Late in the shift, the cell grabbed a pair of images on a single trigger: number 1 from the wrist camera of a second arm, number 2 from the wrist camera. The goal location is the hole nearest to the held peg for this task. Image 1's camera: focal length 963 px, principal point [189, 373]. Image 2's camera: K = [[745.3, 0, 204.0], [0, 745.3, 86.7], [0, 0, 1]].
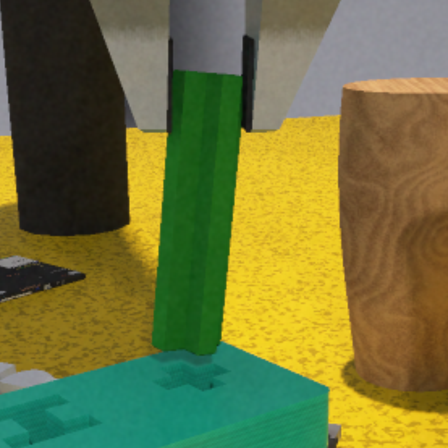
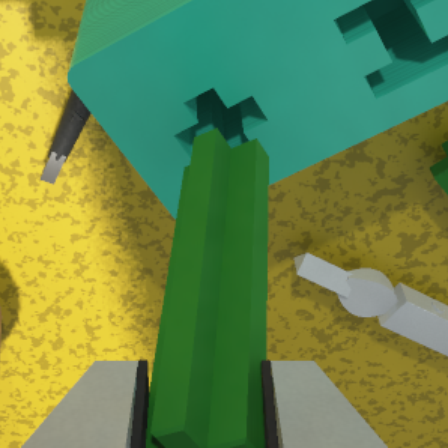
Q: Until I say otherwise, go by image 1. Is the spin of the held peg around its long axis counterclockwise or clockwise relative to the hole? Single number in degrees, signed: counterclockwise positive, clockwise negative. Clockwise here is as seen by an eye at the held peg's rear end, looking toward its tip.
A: 0

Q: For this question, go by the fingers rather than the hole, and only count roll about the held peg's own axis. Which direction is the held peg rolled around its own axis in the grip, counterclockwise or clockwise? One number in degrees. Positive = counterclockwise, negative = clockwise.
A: +30

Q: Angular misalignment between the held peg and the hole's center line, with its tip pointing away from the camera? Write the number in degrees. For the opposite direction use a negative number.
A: -5

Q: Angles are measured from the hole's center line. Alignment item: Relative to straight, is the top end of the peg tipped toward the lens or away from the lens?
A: The top end is tipped 5° away from the lens.

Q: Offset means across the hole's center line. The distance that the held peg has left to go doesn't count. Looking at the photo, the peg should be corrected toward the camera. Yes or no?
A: Yes

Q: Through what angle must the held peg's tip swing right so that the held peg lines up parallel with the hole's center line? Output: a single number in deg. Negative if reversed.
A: +6

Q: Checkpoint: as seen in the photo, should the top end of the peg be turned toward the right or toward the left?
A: left

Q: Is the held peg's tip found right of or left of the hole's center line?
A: Left

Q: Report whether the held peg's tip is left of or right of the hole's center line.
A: Left
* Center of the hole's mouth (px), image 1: [191, 376]
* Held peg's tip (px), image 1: [186, 346]
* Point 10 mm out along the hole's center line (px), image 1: [190, 338]
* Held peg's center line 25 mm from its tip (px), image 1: [194, 246]
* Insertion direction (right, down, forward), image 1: [0.03, 0.93, 0.37]
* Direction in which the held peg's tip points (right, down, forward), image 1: [-0.08, 0.95, 0.29]
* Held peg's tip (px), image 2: [226, 160]
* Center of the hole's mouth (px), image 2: [220, 128]
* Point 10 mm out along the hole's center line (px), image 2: [223, 155]
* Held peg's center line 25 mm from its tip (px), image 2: [218, 248]
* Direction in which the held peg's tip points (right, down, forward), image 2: [0.08, -0.56, 0.82]
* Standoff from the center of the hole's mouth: 6 mm
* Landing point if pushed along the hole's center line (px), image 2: [224, 142]
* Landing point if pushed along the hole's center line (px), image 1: [187, 370]

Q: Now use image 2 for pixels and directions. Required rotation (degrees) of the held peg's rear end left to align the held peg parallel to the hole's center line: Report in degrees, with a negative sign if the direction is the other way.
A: -7
